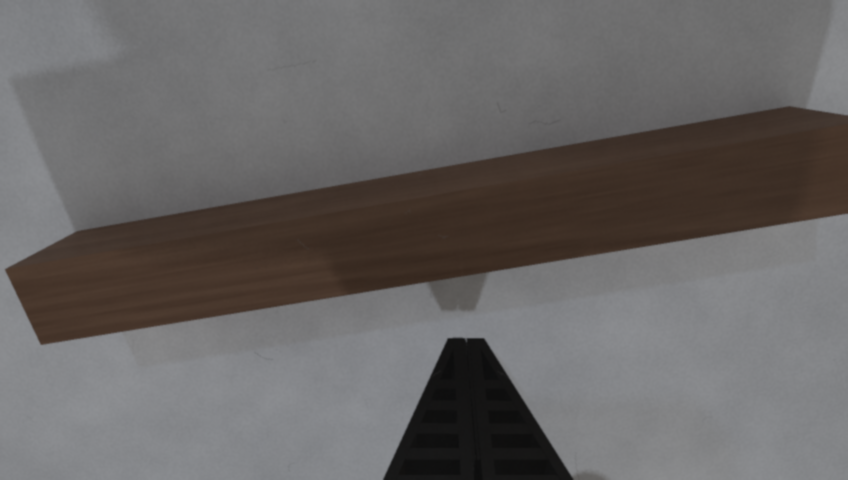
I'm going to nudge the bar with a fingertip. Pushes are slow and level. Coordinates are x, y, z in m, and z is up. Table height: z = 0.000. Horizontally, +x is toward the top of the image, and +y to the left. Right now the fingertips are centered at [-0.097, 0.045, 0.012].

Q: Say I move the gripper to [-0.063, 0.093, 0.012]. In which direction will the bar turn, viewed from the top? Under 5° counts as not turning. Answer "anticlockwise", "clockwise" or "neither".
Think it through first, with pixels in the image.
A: The push goes from [464, 359] to [250, 223].
In the image, it goes mostly left.
The center of mass is at [425, 222].
The push's line passes below the center of mass.
Pushing left, below the center of mass, turns it clockwise.
Answer: clockwise
